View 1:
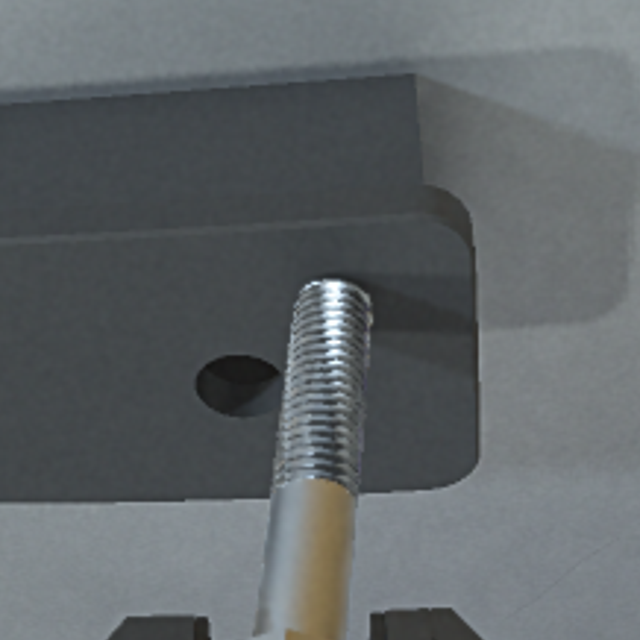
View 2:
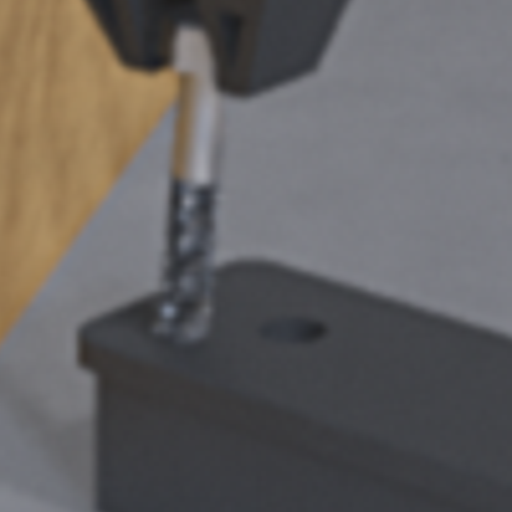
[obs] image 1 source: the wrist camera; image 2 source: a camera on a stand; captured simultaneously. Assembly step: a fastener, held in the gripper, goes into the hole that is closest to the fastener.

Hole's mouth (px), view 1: [240, 386]
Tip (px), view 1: [333, 303]
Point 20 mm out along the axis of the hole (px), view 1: [223, 585]
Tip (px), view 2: [180, 331]
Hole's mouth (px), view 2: [292, 330]
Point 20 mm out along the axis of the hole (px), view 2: [294, 159]
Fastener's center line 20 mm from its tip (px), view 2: [198, 161]
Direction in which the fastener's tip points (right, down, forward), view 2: [-0.03, 0.90, 0.43]
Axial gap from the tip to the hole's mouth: 0.4 mm
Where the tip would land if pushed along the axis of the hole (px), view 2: [180, 334]
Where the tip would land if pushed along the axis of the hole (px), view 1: [333, 300]

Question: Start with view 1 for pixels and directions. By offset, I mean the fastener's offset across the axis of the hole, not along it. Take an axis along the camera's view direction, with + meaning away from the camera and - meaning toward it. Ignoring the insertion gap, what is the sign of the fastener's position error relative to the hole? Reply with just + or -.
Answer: -

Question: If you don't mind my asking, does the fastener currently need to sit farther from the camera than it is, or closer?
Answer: farther

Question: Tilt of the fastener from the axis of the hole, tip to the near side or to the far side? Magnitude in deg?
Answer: 4.1° to the near side

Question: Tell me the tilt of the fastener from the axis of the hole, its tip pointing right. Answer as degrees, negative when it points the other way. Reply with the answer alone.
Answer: 3.3

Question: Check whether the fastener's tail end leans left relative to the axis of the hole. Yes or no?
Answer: Yes
